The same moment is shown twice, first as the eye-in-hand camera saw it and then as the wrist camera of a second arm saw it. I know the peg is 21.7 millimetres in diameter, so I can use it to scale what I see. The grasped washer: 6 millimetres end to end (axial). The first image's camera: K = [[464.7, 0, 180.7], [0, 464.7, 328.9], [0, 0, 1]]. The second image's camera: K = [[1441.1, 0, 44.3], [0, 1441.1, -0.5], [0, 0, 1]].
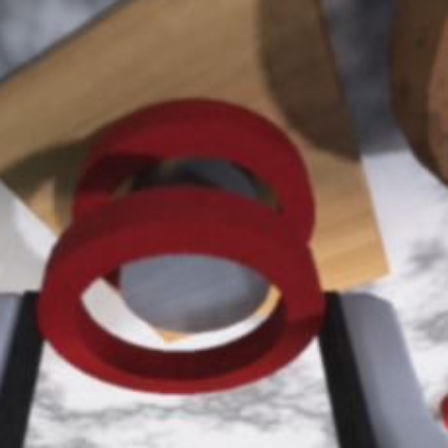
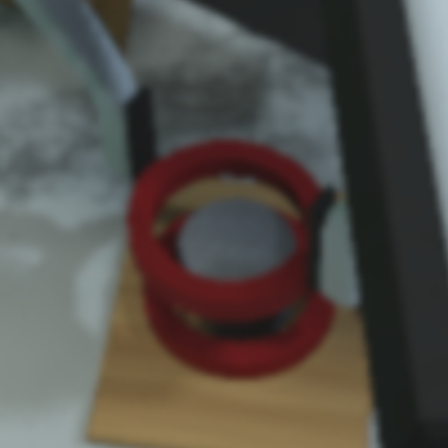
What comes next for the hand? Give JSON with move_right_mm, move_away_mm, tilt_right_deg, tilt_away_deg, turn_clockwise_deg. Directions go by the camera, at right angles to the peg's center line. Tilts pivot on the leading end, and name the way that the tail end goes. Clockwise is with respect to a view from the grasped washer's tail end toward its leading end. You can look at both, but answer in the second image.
{"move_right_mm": 1.7, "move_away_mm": -1.1, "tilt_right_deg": -1, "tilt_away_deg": 0, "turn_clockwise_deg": 0}
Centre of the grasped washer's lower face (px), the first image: x=180, y=295
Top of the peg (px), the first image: x=194, y=290
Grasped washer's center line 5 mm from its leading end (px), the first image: x=181, y=323
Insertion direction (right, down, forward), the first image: [-0.01, -0.81, 0.58]
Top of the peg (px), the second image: x=237, y=243
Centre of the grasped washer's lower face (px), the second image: x=228, y=236
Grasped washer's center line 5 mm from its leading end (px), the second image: x=227, y=220
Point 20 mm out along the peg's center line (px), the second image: x=235, y=176
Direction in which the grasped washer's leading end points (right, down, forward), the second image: [0.09, 0.72, 0.69]
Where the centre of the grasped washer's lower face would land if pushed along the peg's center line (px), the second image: x=228, y=238
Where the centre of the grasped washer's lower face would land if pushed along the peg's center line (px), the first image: x=180, y=291
